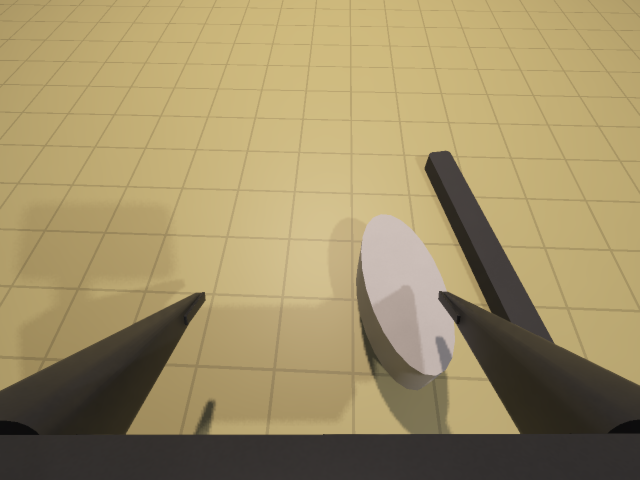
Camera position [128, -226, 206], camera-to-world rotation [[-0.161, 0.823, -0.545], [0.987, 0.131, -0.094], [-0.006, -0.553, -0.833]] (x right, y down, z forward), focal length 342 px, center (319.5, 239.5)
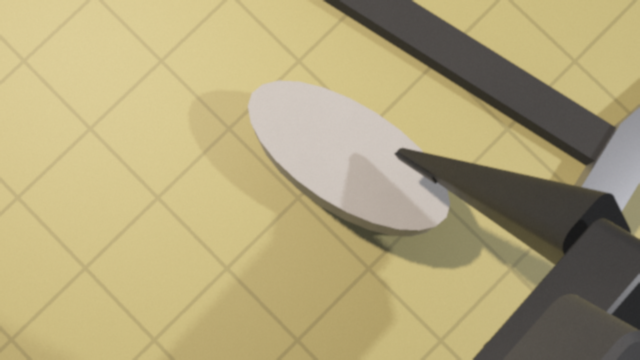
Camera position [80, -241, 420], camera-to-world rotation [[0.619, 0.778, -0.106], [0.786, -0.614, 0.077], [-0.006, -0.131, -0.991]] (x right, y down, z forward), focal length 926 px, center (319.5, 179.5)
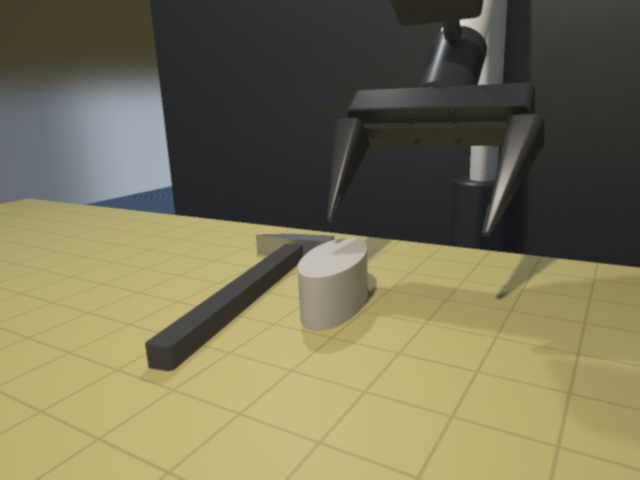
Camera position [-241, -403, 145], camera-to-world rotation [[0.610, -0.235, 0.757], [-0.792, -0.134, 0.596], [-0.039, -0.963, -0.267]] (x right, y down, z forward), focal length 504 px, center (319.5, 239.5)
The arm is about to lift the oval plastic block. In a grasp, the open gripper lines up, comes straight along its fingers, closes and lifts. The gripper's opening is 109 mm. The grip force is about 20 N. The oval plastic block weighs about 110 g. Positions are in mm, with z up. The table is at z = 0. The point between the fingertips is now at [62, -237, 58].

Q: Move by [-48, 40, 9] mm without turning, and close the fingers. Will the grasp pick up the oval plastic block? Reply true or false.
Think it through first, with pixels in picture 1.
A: Open fingertips: [306, 213] and [519, 212]
Their height above the table: 67 mm
Way in: clear.
Between the pads: nothing. They close 37 mm to the side of it.
Answer: false
